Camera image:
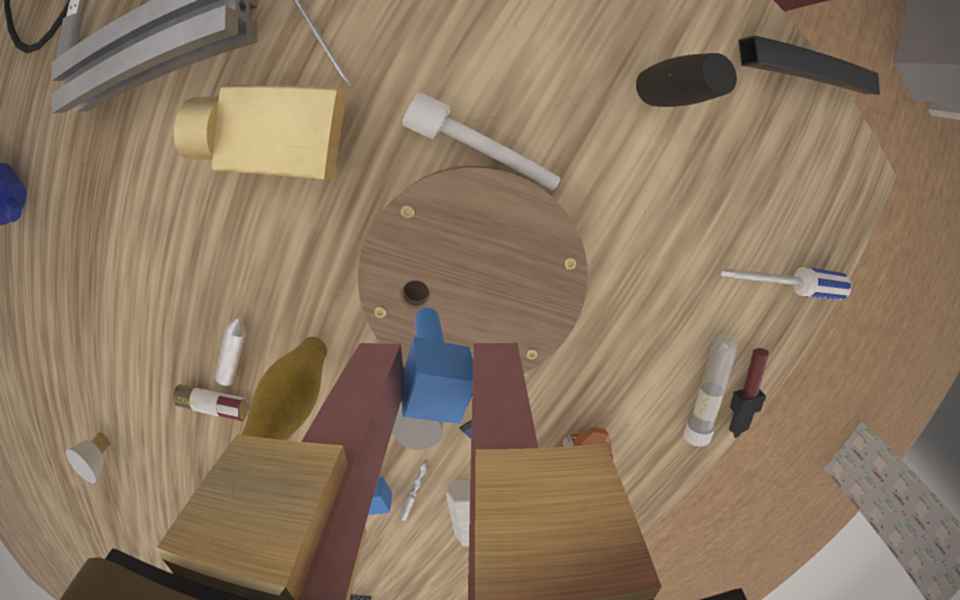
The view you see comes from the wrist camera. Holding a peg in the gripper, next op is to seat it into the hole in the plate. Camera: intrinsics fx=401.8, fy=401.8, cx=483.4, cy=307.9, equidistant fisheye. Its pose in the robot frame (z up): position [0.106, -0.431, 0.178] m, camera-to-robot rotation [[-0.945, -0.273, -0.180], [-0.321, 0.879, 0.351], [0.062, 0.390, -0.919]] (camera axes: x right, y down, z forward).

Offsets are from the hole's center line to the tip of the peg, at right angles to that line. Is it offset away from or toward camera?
Toward

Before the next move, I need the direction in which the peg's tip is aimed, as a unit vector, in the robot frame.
[0.17, -0.07, -0.98]

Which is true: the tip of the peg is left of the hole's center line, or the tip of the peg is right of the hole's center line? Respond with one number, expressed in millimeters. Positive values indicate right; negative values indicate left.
6.1

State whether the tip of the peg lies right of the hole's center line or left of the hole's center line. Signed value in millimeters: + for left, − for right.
-6.1

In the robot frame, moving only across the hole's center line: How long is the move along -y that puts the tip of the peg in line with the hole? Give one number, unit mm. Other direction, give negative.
-3.1

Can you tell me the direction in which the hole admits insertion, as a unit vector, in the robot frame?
[0.00, 0.00, -1.00]

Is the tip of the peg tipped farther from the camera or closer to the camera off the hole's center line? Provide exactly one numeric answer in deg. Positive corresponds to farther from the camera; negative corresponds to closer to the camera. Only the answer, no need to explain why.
-5

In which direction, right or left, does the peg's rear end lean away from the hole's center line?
Right

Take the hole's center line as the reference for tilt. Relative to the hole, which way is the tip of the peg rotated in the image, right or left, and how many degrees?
Left, 9 degrees

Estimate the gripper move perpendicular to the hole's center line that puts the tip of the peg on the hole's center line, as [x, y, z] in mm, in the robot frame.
[5.9, 3.1, 0.0]

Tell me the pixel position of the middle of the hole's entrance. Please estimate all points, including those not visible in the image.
[415, 294]

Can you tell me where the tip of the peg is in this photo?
[426, 316]

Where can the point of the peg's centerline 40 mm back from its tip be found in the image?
[438, 390]

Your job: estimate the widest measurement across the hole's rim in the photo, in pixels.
27 px

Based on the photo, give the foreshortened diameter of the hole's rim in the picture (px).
25 px

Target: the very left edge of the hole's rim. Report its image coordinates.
[402, 291]

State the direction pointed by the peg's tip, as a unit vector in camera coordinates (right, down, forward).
[-0.20, -0.49, 0.85]

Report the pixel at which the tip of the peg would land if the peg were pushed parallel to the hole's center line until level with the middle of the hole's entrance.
[431, 291]

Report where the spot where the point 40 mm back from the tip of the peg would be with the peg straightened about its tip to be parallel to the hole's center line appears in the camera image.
[417, 377]
